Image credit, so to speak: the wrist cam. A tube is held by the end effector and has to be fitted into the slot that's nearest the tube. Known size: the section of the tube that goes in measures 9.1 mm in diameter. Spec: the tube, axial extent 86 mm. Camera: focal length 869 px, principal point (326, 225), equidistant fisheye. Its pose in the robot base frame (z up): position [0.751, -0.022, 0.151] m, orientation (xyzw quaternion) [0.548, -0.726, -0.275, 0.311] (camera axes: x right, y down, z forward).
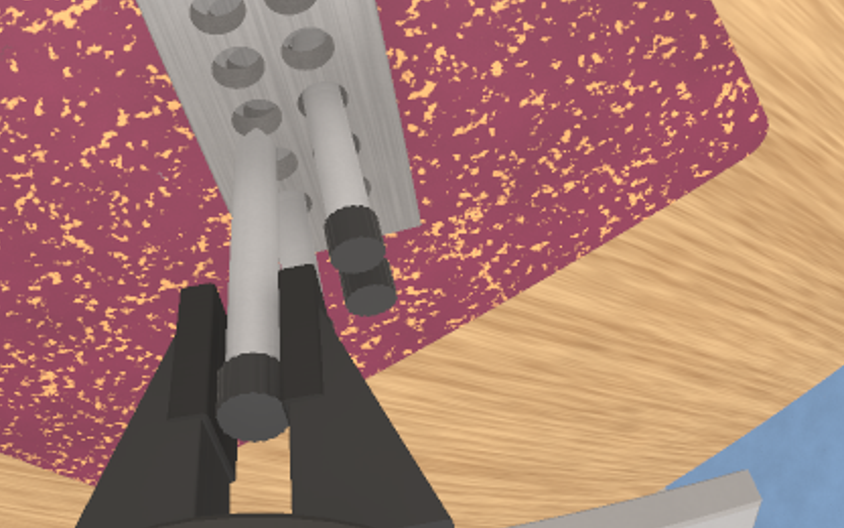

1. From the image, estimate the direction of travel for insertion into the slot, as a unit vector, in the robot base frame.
[0.00, 0.00, -1.00]

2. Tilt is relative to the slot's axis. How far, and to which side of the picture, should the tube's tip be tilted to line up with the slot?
4° to the left

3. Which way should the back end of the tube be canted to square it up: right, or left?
It should be canted right.

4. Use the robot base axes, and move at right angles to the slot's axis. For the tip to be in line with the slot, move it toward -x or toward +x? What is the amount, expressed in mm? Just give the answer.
3.1 mm -x

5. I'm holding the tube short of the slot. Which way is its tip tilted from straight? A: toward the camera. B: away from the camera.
B

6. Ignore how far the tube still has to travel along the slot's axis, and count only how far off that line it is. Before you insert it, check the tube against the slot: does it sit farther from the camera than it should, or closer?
Closer

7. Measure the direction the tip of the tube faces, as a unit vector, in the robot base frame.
[-0.23, -0.04, -0.97]
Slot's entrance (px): (257, 118)
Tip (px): (256, 132)
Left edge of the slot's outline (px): (231, 122)
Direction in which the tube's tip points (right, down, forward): [-0.06, -0.58, 0.81]

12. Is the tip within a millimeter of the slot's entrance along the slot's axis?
No
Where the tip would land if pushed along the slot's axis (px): (253, 109)
